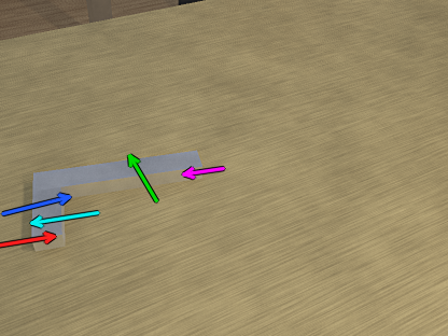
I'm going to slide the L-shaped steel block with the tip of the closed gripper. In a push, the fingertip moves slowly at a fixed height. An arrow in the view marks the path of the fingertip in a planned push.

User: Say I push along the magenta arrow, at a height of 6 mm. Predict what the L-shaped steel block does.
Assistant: It slides along with almost no turn.
